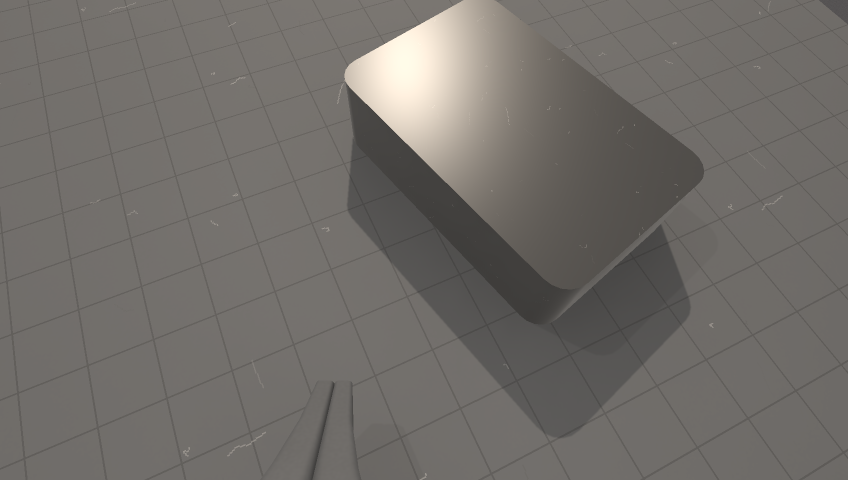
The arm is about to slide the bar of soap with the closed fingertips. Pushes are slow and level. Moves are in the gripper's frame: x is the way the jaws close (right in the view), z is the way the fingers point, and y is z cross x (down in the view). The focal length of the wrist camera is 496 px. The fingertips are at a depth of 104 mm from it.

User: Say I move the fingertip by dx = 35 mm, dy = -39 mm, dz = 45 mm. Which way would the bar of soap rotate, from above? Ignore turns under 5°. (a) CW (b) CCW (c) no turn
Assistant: c
